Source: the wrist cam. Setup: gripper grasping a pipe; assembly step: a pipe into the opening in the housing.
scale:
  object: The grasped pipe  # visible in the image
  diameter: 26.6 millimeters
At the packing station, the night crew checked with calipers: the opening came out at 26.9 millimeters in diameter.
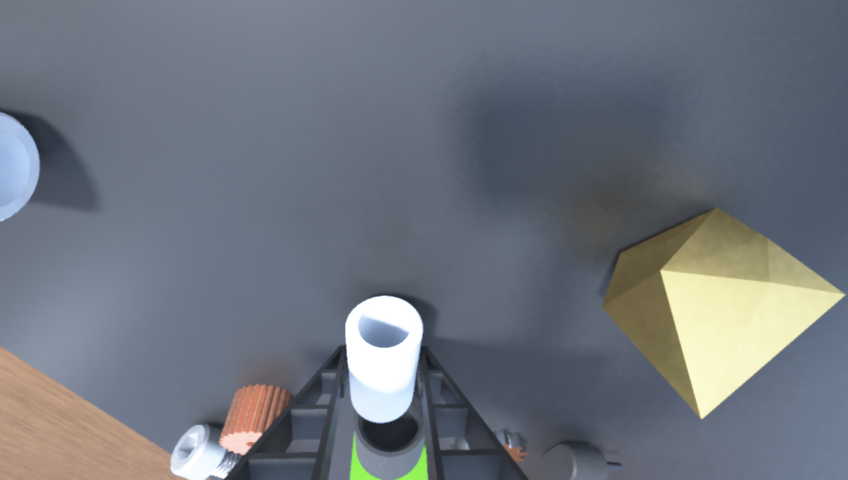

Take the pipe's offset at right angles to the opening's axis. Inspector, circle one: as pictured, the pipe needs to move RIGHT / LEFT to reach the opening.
Right
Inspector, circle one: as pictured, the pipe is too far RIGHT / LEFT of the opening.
Left
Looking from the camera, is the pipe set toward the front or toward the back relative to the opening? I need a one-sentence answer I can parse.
It is set toward the back.
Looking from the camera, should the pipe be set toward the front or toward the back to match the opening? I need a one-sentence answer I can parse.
It should be set toward the front.
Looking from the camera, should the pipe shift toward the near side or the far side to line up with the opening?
Near side
